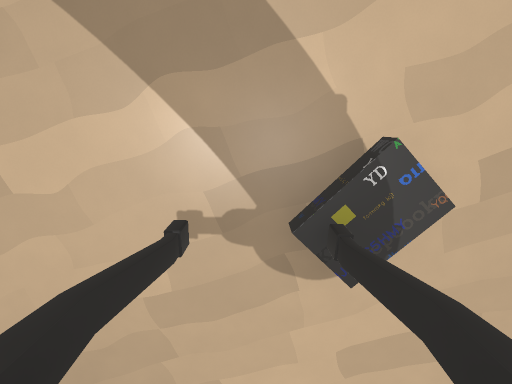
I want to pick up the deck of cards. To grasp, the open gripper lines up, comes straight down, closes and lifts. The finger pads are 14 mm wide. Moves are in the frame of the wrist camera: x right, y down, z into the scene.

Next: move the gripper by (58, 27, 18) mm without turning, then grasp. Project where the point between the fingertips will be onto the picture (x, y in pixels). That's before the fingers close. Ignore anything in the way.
(342, 267)

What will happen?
It slips out as the fingers close.

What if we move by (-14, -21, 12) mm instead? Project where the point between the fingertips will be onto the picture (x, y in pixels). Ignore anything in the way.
(236, 199)

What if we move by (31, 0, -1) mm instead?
(310, 234)

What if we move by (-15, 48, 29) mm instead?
(237, 291)
